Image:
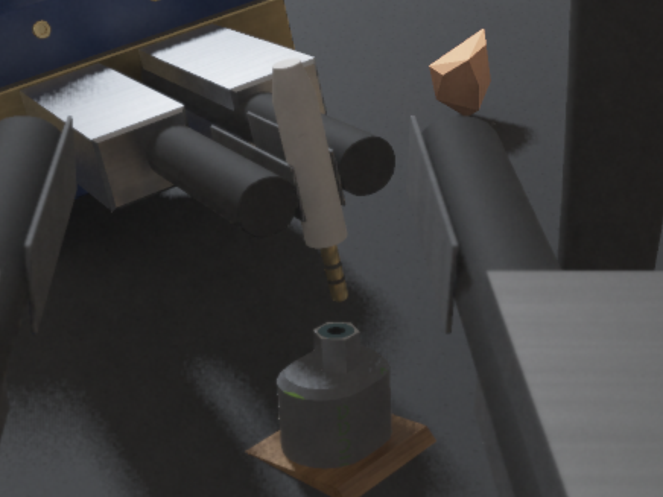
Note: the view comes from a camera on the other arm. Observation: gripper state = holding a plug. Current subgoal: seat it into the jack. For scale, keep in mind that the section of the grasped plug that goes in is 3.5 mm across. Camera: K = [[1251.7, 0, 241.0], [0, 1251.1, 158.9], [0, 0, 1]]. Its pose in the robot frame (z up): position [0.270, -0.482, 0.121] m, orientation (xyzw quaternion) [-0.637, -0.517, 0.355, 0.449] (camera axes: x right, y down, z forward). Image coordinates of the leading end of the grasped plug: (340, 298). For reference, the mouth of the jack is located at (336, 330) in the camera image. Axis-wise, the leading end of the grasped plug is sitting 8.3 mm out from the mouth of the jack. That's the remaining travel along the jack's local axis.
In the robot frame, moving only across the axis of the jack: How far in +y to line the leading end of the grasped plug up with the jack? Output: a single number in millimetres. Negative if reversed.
0
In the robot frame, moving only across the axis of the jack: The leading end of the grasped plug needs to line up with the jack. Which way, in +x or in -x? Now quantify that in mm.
3 mm -x
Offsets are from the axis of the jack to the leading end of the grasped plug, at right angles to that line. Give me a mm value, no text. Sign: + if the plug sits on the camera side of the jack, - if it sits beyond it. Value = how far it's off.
3
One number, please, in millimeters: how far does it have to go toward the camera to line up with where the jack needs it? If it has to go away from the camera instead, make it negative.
-3 mm
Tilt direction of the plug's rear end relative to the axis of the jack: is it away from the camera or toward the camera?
toward
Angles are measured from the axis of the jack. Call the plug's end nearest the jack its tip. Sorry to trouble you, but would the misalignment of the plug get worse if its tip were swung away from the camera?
Yes
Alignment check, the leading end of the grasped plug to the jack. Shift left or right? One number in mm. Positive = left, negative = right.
+1
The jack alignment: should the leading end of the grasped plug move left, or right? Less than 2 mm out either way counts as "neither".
neither
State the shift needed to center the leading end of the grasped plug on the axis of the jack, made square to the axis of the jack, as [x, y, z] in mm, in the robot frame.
[-2.9, -0.4, -0.3]
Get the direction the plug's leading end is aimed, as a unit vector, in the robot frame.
[0.05, 0.23, -0.97]
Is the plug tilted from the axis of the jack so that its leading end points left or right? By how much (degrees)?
9° right
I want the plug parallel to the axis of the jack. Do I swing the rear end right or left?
right
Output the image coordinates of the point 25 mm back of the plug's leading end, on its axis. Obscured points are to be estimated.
(315, 189)
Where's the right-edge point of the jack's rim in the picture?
(345, 330)
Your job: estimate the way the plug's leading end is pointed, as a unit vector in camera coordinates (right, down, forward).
[0.23, 0.91, 0.34]
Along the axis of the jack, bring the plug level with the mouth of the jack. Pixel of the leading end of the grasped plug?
(342, 336)
